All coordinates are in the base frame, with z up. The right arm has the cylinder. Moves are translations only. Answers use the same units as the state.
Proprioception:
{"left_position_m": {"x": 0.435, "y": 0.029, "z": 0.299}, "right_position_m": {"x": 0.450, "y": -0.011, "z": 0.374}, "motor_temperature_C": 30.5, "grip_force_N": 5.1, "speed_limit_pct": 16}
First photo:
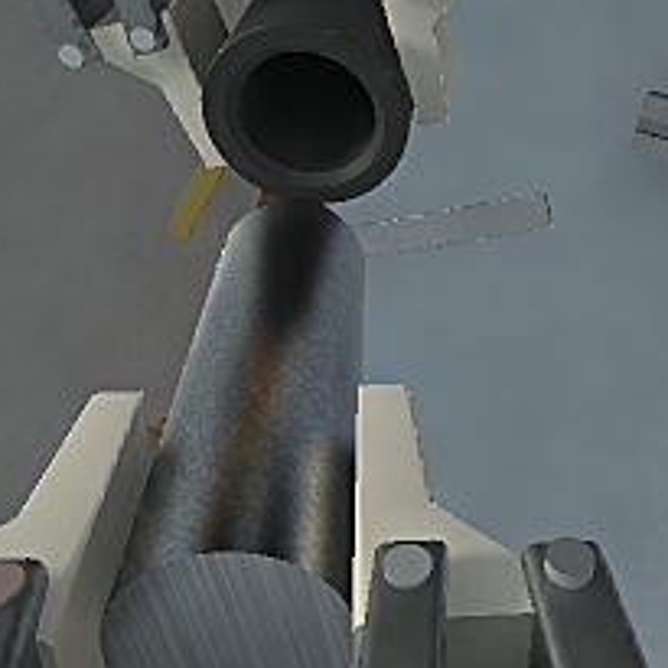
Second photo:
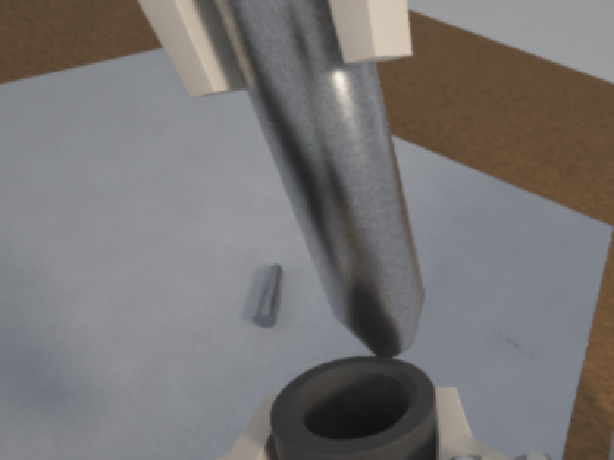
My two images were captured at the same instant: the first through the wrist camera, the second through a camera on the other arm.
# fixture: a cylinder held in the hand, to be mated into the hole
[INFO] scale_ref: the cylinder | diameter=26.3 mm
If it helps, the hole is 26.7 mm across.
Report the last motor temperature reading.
30.5 C

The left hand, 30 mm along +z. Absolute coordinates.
{"x": 0.435, "y": 0.029, "z": 0.329}
